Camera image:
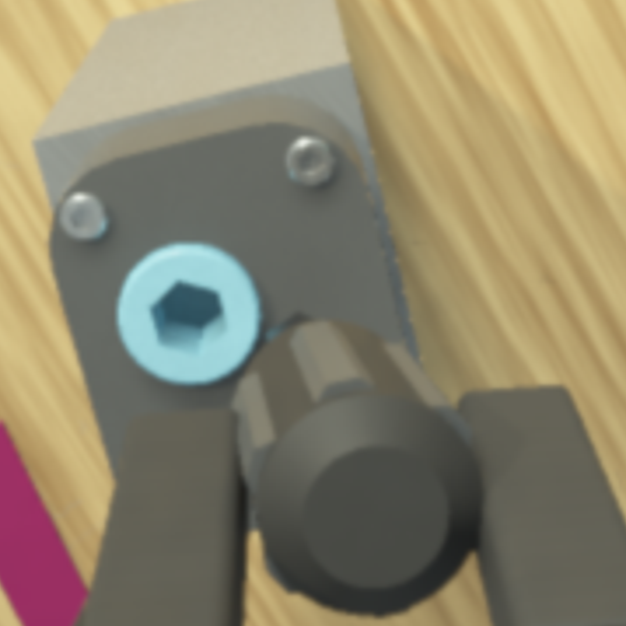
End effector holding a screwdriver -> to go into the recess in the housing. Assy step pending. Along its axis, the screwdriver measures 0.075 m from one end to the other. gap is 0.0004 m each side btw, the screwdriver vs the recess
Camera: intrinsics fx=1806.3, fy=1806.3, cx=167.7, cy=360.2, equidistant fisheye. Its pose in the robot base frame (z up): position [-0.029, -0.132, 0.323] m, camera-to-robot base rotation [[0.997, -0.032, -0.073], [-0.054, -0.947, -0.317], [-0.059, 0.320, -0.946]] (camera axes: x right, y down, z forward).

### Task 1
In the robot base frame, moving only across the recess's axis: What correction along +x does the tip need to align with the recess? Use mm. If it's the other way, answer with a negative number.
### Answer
-12.5

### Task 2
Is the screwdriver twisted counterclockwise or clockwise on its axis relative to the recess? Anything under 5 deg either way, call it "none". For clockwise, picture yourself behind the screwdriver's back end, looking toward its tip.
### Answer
clockwise

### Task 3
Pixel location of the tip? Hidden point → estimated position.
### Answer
[300, 349]

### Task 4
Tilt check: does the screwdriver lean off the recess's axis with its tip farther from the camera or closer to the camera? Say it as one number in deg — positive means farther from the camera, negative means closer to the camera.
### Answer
+10

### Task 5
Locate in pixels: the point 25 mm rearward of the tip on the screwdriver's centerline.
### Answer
[318, 389]

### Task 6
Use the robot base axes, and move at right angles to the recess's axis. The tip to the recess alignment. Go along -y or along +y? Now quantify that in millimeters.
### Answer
1.7 mm +y

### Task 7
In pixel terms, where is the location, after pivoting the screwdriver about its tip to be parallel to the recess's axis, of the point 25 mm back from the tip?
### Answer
[303, 430]

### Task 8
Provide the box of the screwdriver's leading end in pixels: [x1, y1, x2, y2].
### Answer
[270, 317, 330, 380]

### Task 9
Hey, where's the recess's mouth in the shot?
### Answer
[189, 318]

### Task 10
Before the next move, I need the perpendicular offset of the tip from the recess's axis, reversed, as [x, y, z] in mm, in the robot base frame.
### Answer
[-12.5, 1.7, 0.0]

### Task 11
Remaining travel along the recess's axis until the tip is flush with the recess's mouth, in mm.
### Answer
7.2 mm

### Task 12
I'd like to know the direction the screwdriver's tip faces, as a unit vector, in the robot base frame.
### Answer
[-0.06, -0.16, -0.98]

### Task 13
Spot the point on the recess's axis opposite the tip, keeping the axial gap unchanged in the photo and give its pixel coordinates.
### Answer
[185, 338]

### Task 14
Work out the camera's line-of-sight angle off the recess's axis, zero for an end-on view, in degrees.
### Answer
18

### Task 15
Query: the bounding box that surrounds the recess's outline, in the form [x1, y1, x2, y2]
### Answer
[150, 281, 227, 355]

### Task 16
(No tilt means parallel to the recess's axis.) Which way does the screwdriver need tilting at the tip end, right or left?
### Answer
Right

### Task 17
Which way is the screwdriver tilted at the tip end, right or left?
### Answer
Left

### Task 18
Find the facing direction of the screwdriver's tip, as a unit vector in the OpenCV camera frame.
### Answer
[0.00, -0.16, 0.99]
